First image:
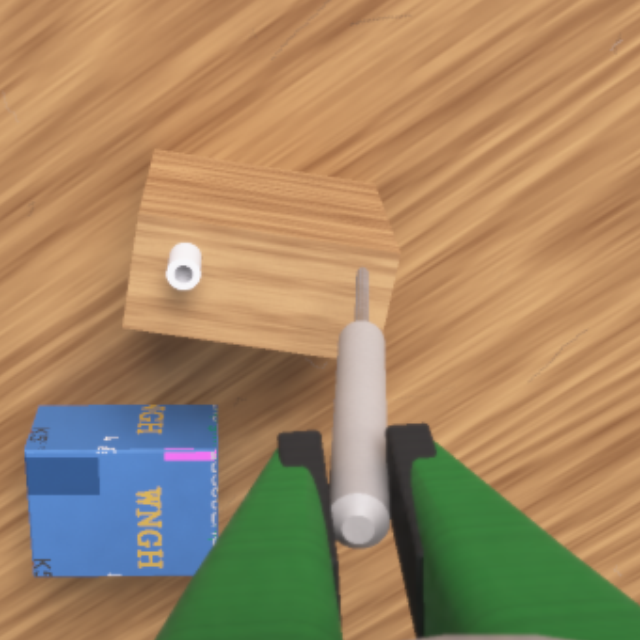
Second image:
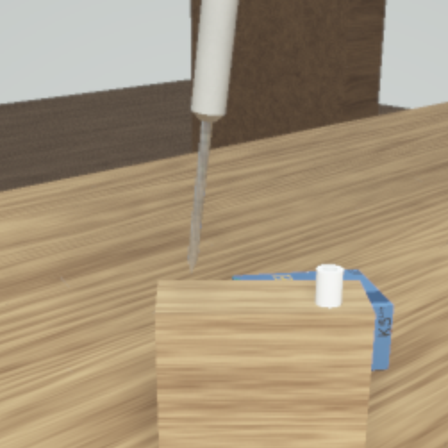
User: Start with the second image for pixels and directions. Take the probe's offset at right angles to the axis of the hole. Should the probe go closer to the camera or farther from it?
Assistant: Farther

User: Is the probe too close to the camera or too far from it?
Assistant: Too close

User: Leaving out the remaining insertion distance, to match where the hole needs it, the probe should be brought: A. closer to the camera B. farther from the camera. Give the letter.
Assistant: B

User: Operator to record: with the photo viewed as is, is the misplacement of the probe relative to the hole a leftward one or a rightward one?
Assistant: Leftward

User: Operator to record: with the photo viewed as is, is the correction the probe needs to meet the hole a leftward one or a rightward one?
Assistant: Rightward

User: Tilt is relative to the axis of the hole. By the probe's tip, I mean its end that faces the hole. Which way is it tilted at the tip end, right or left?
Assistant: left

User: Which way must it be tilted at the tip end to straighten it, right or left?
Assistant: right
